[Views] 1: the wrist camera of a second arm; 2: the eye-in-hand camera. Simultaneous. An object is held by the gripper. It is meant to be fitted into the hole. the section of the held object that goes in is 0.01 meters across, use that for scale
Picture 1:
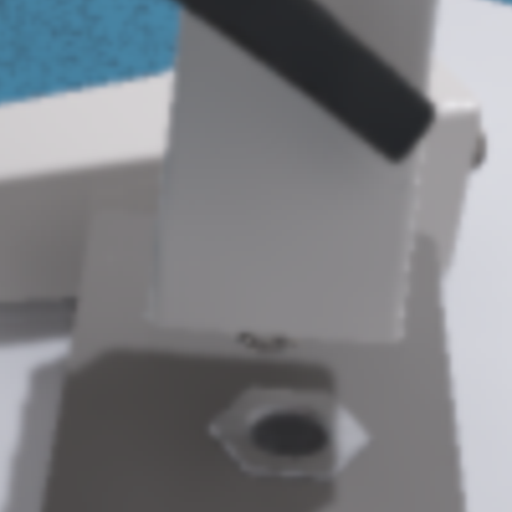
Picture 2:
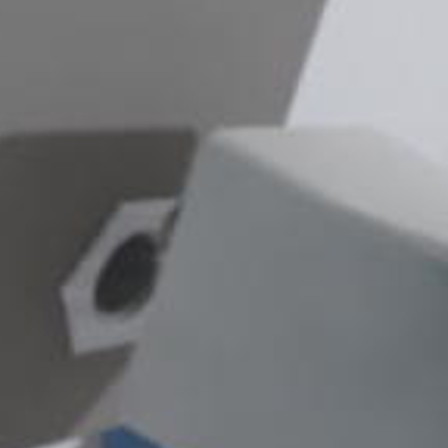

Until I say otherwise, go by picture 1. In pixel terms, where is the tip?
(267, 335)
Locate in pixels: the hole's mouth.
(289, 429)
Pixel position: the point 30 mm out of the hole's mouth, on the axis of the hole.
(314, 233)
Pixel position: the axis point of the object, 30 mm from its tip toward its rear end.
(290, 130)
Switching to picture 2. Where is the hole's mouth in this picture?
(131, 277)
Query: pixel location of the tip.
(184, 226)
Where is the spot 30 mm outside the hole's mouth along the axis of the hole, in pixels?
(324, 396)
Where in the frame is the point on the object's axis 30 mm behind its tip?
(397, 349)
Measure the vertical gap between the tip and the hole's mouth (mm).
8 mm
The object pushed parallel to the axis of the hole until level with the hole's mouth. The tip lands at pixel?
(134, 197)
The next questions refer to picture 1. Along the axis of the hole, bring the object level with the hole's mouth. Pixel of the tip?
(262, 383)
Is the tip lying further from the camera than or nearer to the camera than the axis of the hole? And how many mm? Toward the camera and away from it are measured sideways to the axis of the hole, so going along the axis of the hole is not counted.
further, 11 mm
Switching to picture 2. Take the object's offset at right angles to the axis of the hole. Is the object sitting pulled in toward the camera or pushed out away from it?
Pulled in toward the camera, 8 mm.
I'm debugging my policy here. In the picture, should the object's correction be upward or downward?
Downward
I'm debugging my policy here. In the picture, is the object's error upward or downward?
Upward
